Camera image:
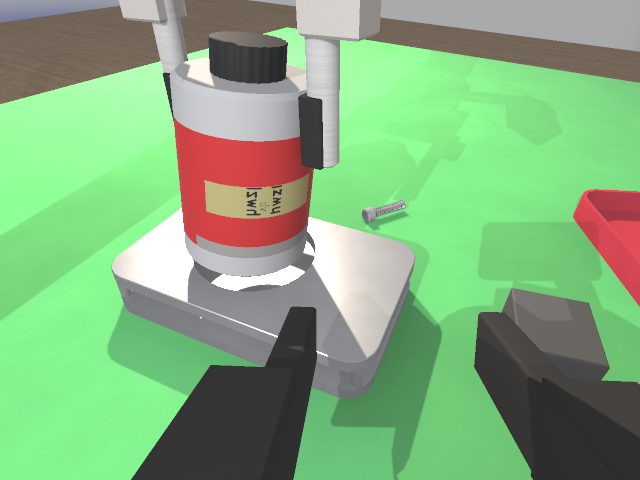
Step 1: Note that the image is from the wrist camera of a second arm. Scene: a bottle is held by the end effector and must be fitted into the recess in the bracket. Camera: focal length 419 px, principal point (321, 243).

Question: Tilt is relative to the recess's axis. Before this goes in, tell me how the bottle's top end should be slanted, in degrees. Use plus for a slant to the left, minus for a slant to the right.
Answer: +5°
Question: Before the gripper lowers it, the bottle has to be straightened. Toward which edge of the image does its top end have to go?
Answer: Left
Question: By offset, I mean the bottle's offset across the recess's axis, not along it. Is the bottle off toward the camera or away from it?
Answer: toward
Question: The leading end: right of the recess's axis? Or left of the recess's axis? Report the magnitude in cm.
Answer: left, 0.37 cm
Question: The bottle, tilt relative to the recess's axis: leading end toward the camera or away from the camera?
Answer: toward
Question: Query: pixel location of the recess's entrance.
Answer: (255, 249)
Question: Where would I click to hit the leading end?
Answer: (247, 242)
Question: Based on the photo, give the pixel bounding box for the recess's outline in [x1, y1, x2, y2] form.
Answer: [192, 215, 315, 291]
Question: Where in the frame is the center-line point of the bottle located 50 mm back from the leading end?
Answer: (247, 144)
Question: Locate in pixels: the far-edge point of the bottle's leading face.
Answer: (244, 213)
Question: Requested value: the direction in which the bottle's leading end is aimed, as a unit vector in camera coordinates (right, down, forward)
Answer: [-0.11, 0.82, 0.57]
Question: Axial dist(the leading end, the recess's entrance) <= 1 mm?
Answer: no
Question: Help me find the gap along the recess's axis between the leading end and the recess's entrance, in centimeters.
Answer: 0.79 cm
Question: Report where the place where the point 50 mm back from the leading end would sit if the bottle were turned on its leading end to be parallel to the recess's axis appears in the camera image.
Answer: (237, 146)
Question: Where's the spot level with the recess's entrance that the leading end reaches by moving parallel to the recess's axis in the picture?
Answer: (248, 254)
